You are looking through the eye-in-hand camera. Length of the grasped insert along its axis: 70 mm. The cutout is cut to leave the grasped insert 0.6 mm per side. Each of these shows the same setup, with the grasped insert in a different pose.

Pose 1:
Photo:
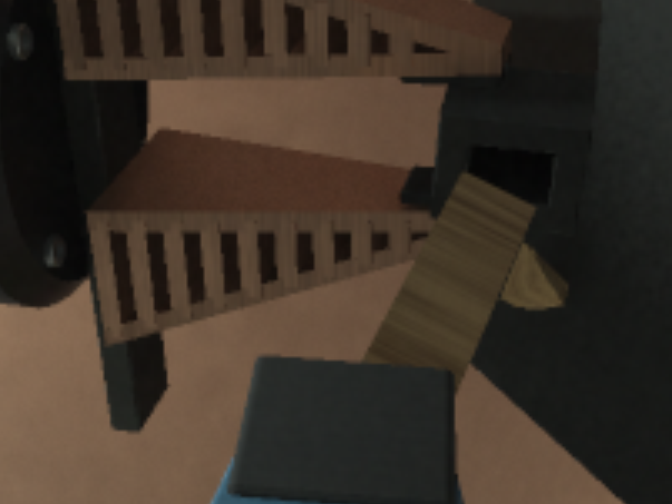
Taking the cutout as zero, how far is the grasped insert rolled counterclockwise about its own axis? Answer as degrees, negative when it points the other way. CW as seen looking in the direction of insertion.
-19
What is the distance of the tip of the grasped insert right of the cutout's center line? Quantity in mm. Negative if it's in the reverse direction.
-1.7
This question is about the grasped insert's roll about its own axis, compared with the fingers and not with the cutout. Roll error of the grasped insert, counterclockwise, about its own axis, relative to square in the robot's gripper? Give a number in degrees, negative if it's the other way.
-19
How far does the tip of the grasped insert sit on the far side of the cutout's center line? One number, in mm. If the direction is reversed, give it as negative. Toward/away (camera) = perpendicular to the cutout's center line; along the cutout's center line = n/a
1.6
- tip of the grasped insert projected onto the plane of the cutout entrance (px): (493, 184)
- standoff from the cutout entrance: 7.4 mm

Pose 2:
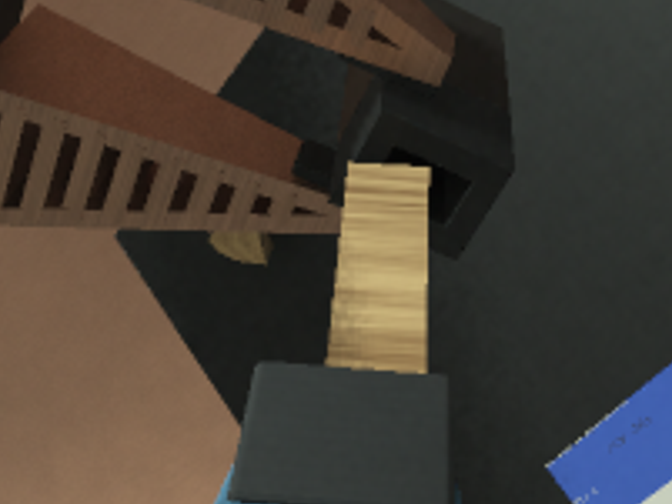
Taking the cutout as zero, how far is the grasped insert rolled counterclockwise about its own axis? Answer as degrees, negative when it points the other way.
23
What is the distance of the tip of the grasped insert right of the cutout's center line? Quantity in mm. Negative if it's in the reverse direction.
-4.6
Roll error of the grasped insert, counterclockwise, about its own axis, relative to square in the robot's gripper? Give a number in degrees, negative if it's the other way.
0
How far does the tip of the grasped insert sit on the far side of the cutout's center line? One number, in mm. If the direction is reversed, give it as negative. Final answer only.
-1.6
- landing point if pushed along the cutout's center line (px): (387, 176)
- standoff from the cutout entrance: 3.1 mm

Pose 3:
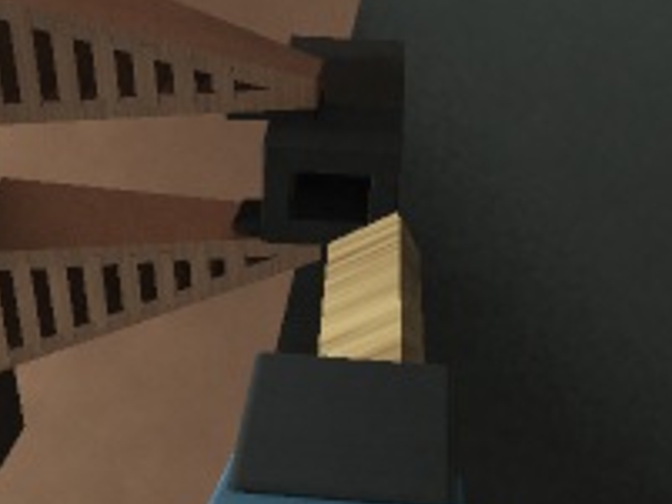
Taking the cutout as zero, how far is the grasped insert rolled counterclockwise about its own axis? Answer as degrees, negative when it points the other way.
30
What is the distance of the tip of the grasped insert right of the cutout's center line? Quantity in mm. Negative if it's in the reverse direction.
7.2
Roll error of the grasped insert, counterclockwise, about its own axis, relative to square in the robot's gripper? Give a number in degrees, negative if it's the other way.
30
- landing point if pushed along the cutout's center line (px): (376, 202)
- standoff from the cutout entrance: 15.7 mm

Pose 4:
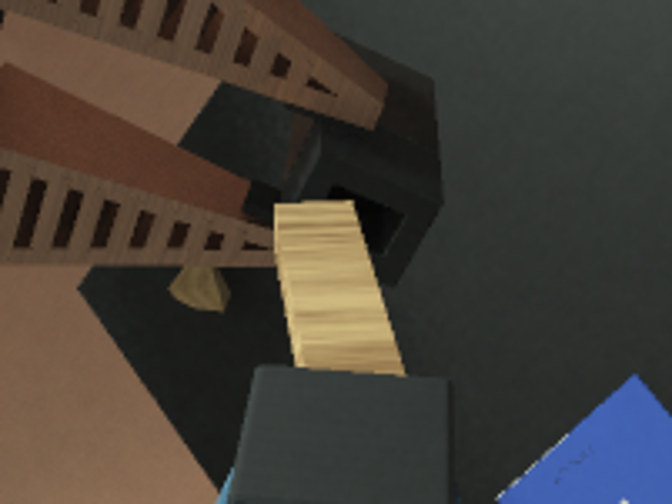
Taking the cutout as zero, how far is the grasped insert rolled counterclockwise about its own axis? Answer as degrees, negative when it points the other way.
24
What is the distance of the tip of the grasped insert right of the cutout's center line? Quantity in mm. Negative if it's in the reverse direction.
-6.7
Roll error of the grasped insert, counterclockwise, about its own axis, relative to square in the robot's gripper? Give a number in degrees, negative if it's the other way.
1
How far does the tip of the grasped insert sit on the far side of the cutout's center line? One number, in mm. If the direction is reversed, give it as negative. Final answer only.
-7.1
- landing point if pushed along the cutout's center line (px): (317, 176)
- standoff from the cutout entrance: 16.2 mm

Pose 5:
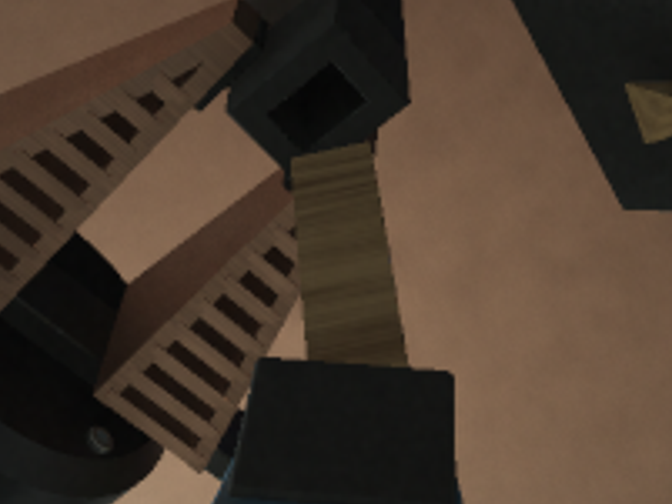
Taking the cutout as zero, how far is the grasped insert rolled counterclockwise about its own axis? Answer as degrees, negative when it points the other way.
-29
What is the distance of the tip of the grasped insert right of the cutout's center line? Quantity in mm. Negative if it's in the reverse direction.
2.7
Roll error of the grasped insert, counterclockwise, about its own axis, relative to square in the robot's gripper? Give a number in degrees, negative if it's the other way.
14
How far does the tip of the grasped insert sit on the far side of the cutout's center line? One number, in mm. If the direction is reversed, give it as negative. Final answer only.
3.6
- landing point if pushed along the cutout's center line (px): (335, 132)
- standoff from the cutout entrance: 12.1 mm

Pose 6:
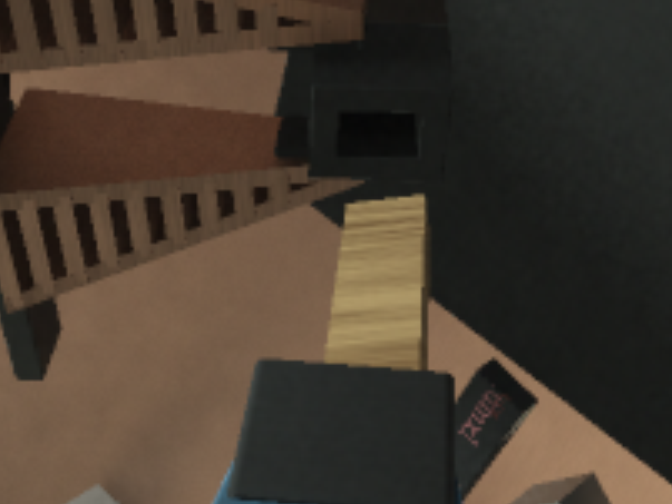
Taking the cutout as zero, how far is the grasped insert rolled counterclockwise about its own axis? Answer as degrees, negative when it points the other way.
11
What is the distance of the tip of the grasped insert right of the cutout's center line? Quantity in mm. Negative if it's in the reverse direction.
1.1
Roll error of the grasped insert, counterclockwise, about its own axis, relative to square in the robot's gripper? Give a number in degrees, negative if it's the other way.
11
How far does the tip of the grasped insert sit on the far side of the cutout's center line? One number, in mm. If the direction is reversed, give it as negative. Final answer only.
1.1
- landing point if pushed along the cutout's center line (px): (386, 141)
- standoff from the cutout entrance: 19.7 mm

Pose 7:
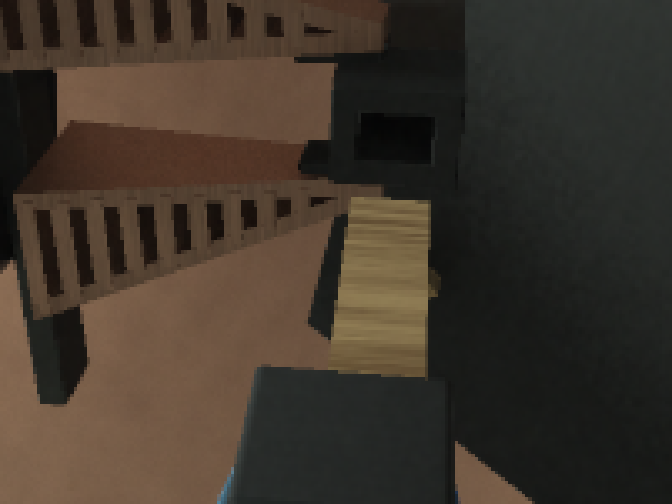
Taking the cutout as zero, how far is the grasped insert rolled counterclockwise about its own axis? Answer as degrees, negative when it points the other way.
0
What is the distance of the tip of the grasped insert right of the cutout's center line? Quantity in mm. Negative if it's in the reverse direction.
0.0
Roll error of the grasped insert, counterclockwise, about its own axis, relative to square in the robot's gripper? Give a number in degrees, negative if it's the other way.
0
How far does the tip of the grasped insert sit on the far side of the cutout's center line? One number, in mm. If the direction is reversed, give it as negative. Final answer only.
0.0
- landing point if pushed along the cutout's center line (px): (395, 139)
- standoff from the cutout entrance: 29.0 mm

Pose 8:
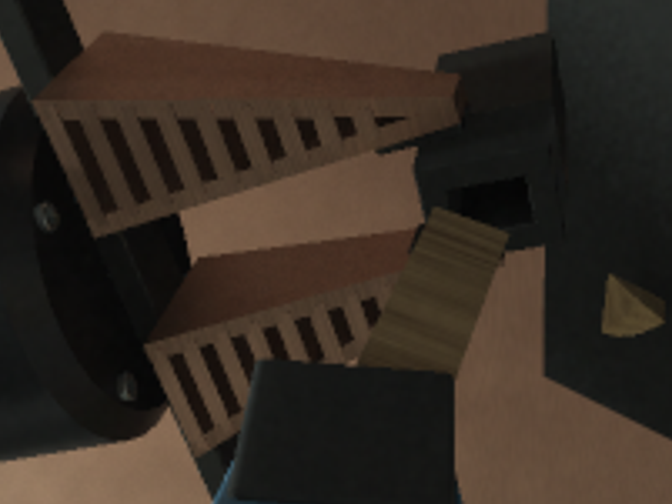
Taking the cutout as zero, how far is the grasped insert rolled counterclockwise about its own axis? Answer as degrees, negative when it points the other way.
-30
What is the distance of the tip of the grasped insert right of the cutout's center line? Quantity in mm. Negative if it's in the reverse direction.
-3.2
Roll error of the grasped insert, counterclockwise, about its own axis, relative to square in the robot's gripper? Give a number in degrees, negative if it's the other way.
-13
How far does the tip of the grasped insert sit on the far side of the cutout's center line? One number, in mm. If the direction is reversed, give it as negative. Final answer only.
-4.0
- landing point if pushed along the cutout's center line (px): (472, 180)
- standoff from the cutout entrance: 20.4 mm
